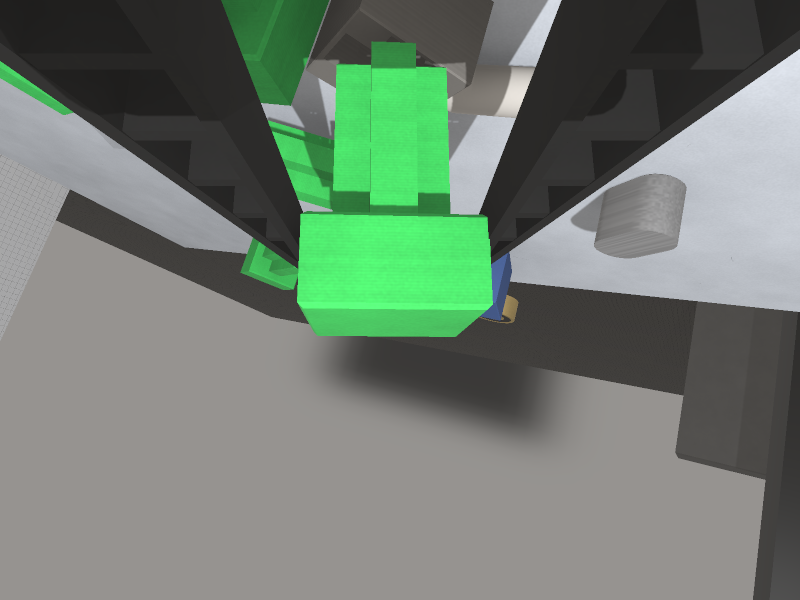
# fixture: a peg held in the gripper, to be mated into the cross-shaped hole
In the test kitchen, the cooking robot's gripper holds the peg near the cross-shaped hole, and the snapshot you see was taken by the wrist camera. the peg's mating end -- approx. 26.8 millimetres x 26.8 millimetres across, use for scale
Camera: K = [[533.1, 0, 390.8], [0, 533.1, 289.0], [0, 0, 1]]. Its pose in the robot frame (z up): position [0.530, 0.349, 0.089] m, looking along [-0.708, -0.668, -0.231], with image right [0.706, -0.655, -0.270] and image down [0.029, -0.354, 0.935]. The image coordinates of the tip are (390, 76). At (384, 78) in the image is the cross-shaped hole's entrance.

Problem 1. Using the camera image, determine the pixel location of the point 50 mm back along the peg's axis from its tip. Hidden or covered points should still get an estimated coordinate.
(390, 267)
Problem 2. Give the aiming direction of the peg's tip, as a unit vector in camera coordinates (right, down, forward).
[0.00, -0.97, 0.23]
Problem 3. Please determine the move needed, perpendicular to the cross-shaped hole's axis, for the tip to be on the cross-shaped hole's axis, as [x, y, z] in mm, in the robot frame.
[-6.5, -2.8, 0.0]
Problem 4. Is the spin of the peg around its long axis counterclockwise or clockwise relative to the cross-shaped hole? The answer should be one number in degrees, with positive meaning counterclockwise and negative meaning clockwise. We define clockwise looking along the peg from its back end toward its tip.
+28
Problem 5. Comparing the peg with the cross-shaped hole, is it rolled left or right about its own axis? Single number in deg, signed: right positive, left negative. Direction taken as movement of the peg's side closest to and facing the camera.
-28
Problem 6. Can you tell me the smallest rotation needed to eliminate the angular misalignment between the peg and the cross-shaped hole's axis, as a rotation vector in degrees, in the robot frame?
[-11, -11, 0]
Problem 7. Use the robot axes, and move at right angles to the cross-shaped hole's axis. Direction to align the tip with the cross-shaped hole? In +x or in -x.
-x
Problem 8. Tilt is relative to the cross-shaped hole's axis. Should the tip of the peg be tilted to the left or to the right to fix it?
The tip should be tilted to the right.
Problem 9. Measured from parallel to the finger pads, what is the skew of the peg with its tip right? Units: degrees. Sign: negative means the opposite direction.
0
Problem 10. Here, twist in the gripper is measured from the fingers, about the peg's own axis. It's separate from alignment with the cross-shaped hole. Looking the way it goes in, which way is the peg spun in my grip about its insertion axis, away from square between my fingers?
Clockwise
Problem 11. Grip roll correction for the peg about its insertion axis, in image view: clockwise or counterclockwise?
counterclockwise
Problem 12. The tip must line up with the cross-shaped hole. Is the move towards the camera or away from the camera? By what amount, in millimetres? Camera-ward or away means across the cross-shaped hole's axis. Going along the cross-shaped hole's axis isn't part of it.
Away, 7 mm
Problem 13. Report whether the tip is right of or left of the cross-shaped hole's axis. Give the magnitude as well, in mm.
Right, 2 mm
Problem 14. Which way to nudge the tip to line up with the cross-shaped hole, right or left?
Left
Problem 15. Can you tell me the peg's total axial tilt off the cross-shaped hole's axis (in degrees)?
16°
